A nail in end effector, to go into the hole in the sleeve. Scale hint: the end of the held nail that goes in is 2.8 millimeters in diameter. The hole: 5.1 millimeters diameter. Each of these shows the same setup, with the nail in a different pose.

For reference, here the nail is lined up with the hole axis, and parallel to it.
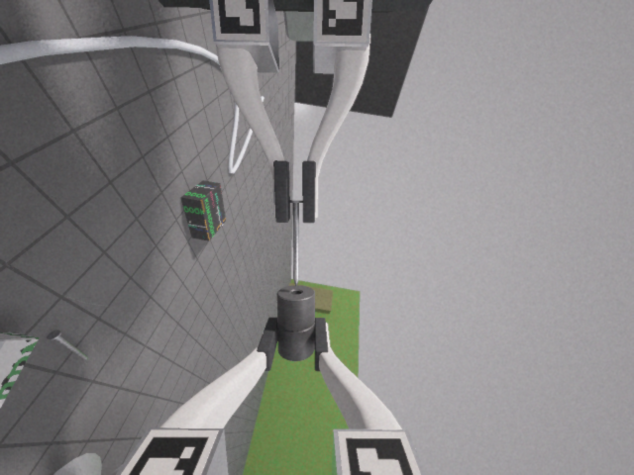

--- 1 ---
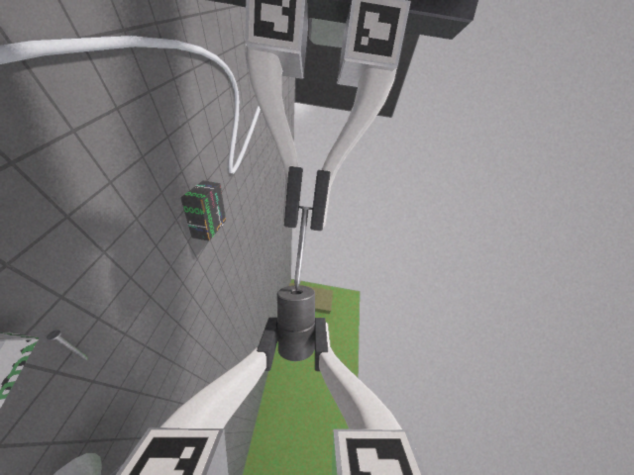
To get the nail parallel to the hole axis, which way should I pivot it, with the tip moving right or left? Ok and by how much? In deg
6° right
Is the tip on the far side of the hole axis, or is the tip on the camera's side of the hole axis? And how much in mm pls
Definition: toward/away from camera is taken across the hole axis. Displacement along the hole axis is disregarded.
0.7 mm to the far side
